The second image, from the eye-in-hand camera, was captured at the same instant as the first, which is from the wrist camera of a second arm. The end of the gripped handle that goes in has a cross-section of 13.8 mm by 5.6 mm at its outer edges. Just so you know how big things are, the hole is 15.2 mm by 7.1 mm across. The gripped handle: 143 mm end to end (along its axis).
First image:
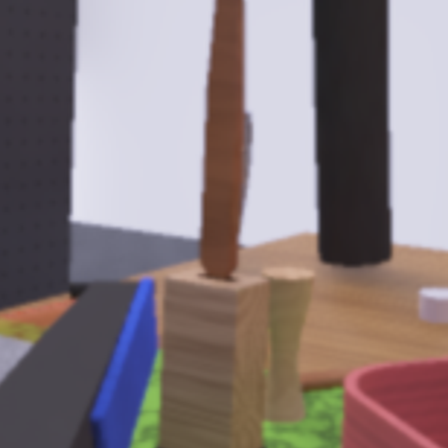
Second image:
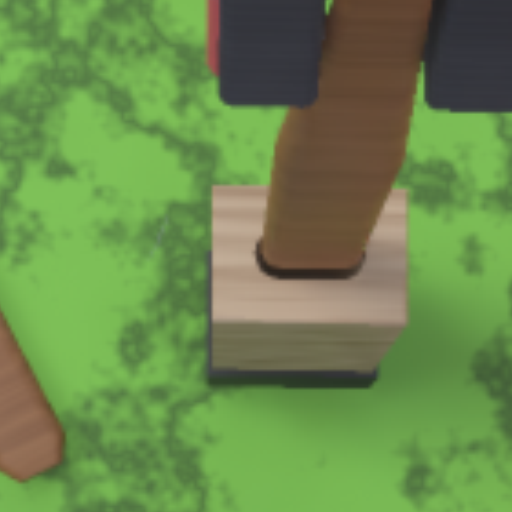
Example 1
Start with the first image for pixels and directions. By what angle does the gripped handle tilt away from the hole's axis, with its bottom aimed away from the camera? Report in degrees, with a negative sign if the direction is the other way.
0
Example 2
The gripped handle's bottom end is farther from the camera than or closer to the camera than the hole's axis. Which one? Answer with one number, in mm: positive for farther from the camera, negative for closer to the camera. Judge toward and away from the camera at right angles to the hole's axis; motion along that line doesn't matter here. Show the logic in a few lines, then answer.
Bottom at (217, 275), hole at (217, 277)
Gap along the axis ≈ 0.7 mm
Pushed straight in, it lands at (217, 277)
Its miss has a component of 0.0 px farther from the camera
Scale that way ≈ 0.68 px/mm
Offset = 0.0 / 0.68 = 0.0 mm
Answer: 0.0
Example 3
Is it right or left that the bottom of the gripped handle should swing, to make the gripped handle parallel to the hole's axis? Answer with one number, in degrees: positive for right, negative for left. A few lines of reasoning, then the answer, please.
Bottom at (217, 275)
50 mm back along its center line: (224, 115)
If it were straight, that would be at (224, 115)
The difference has a component of 0.0 px right
At about 3.26 px/mm, that's 0.0 / 3.26 = 0.0 mm
Its top leans asin(0.0 / 50) = 0° that way
Answer: 0
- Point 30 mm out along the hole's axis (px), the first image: (221, 182)
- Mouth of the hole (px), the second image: (310, 254)
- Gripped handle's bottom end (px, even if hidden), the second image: (310, 253)
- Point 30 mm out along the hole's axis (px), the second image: (323, 208)
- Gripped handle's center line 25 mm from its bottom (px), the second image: (321, 215)
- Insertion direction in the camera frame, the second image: [-0.06, -0.02, 1.00]
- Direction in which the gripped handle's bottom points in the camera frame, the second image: [-0.06, -0.02, 1.00]
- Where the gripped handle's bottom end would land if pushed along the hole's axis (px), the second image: (310, 254)
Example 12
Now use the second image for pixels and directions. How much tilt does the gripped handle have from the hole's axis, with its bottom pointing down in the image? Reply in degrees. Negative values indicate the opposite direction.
0
